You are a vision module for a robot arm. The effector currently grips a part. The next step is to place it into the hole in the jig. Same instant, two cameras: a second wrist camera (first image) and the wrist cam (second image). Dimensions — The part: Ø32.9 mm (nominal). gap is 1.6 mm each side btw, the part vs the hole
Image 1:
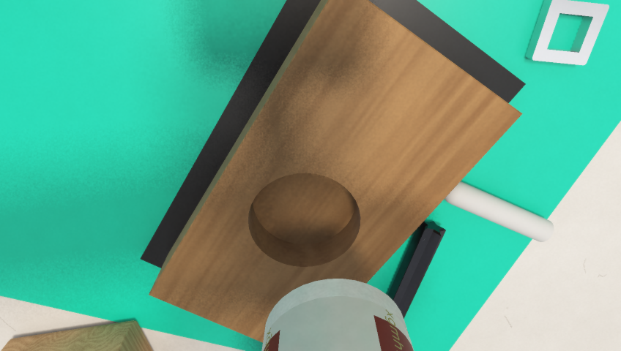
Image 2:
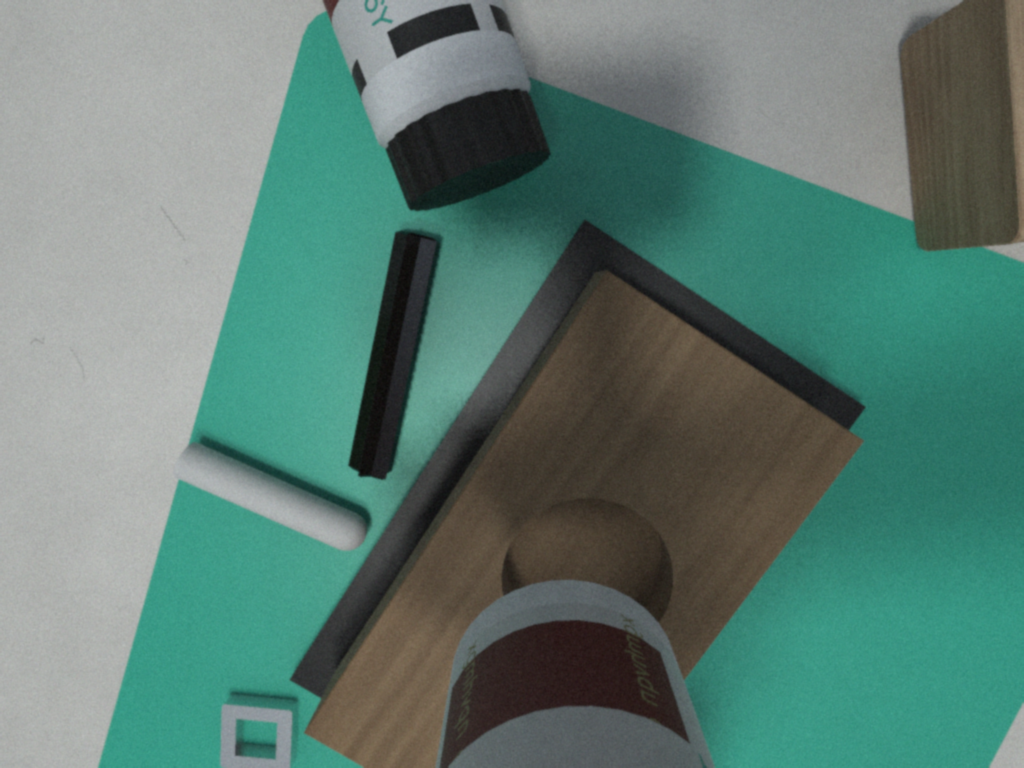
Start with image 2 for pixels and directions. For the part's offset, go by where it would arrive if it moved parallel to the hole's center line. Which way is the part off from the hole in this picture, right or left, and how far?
Left, 6.3 mm
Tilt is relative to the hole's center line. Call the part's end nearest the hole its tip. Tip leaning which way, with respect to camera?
Toward the camera.
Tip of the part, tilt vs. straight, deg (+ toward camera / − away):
4°
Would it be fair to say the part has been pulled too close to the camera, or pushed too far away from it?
pulled
